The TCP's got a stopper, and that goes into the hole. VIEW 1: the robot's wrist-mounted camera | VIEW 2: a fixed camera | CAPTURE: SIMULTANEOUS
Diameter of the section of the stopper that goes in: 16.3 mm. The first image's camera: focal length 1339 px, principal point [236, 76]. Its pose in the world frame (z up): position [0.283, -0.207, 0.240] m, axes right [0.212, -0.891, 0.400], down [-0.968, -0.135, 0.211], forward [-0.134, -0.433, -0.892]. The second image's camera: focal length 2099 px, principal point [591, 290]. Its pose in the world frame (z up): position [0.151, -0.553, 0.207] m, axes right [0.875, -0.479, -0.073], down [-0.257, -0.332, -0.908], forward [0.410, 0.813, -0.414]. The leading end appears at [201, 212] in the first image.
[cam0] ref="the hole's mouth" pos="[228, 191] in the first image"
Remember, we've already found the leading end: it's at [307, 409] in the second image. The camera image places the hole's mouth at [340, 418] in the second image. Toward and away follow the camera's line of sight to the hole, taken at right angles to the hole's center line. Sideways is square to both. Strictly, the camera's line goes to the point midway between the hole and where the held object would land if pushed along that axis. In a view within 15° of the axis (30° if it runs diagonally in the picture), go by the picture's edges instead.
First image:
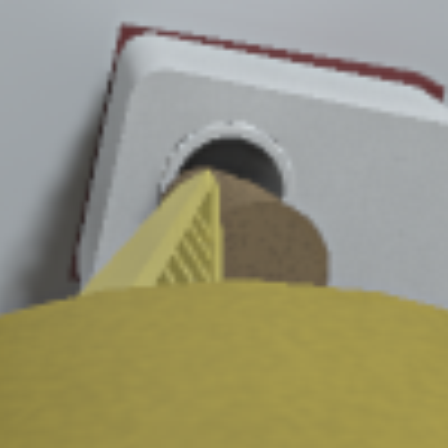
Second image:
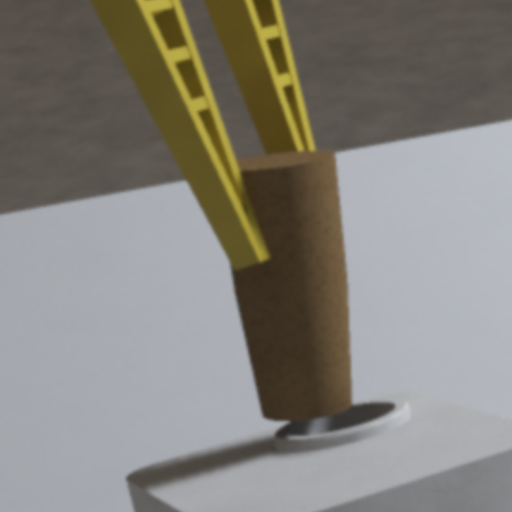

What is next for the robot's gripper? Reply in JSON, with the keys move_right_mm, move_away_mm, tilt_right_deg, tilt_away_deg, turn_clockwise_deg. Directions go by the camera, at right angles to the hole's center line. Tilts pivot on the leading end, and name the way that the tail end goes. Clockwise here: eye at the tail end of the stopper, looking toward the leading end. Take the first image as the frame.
{"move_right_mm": 4.9, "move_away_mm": -0.7, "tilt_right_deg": -6, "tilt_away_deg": 1, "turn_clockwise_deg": 0}
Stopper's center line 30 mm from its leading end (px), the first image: [248, 259]
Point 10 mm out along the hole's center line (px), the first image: [237, 209]
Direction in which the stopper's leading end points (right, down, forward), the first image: [-0.22, -0.10, 0.97]
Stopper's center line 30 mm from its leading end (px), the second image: [280, 207]
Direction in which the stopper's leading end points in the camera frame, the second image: [0.10, 0.98, 0.20]
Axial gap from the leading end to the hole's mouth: 2.0 mm
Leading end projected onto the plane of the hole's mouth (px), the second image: [310, 422]
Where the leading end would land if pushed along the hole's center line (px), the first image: [200, 209]

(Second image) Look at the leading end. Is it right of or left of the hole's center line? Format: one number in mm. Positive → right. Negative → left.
-4.3

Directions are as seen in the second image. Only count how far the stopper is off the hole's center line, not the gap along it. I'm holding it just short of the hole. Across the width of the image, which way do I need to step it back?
To the right.

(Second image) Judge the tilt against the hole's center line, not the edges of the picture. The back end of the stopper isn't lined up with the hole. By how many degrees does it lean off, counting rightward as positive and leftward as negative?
+6°

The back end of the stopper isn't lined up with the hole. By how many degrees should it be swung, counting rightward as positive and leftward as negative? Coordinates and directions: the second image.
-6°
